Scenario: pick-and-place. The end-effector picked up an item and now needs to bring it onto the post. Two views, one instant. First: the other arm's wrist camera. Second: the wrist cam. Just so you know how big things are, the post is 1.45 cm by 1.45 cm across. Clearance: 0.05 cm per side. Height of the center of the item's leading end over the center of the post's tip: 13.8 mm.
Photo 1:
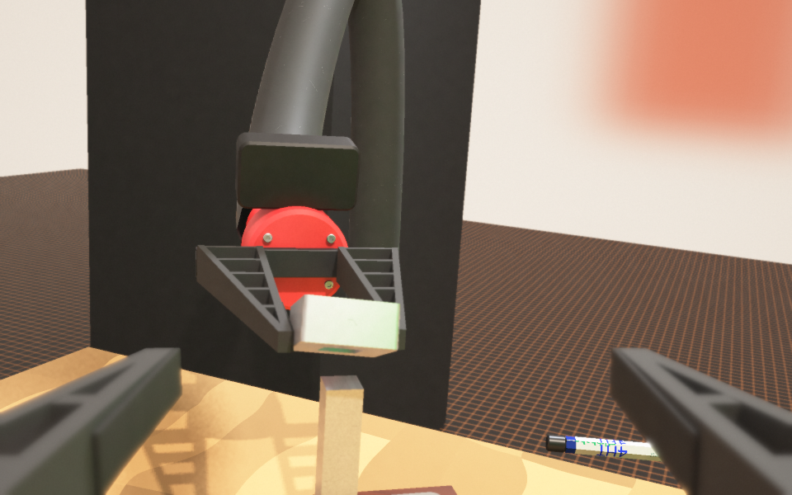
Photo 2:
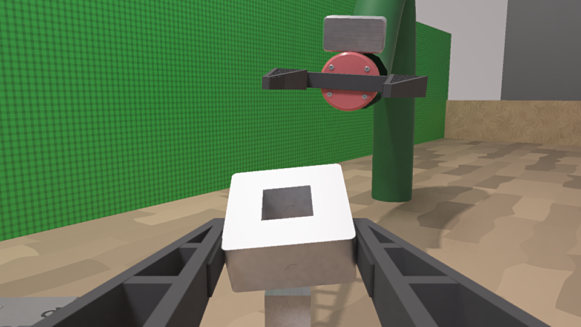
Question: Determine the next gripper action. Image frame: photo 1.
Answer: Tilt the item's top 25° toward the viewer, pivoting on its lower end. Move the item 1.3 mm to the right and 1.3 mm away from the viewer. Then slide it straight on.
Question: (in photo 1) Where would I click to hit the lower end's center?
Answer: (340, 350)
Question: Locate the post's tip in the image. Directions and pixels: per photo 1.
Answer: (341, 382)
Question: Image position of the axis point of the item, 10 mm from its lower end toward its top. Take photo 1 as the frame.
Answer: (342, 324)
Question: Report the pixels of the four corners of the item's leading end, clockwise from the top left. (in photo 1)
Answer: (286, 350), (300, 342), (398, 350), (374, 357)
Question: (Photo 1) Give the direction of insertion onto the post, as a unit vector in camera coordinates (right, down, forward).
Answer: [-0.07, 0.98, 0.21]
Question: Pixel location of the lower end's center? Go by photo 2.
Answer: (292, 244)
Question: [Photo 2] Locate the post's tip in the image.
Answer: (287, 285)
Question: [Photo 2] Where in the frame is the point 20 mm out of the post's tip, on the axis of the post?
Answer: (287, 226)
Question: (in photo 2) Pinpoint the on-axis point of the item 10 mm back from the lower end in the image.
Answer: (289, 220)
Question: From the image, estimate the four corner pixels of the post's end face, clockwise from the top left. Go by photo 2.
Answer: (266, 276), (309, 276), (310, 295), (264, 295)
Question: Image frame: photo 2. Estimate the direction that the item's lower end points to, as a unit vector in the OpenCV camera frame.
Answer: [0.10, 0.83, 0.54]
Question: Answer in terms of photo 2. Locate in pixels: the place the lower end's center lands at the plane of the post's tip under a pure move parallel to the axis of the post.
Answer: (292, 284)
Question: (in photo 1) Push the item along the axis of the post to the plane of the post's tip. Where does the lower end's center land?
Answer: (338, 383)
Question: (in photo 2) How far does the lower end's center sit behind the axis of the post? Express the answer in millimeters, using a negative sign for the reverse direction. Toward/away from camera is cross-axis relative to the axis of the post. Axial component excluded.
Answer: 1.0
